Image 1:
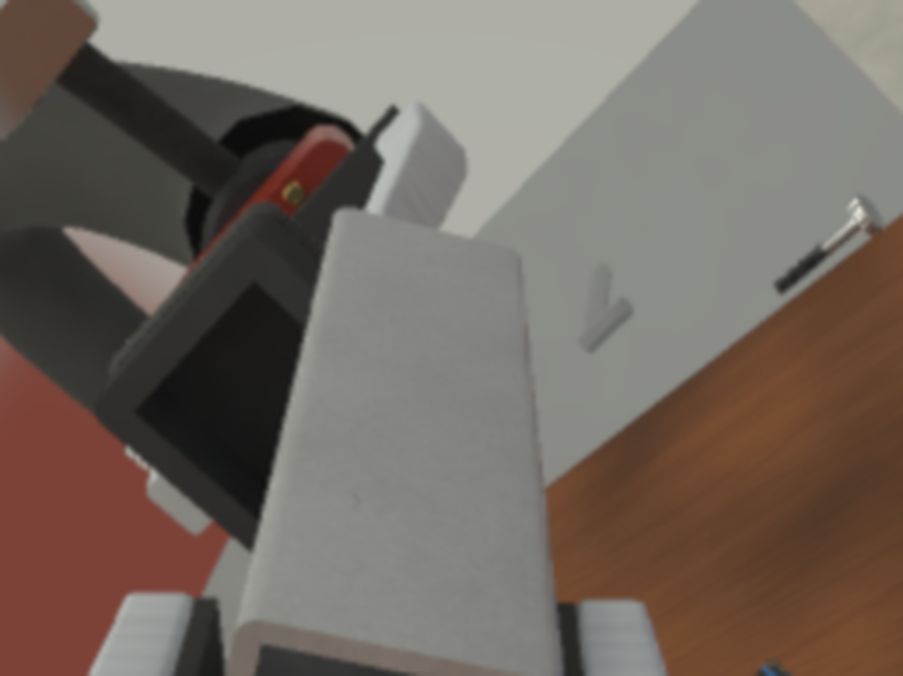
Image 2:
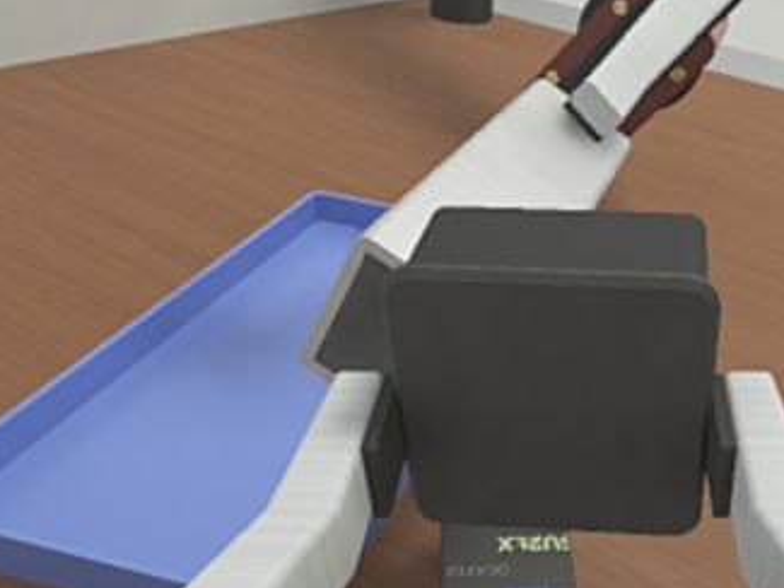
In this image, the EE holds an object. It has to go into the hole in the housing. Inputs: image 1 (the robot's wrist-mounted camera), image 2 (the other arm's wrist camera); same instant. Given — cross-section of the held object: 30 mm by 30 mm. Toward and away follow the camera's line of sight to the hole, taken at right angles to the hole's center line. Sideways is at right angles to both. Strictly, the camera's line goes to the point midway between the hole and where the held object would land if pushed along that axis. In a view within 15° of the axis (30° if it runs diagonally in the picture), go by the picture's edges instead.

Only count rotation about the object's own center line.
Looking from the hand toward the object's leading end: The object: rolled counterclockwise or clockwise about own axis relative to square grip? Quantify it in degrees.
13 degrees clockwise
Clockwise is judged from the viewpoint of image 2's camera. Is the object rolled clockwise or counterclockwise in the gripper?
counterclockwise
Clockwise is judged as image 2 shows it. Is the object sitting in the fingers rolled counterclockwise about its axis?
yes
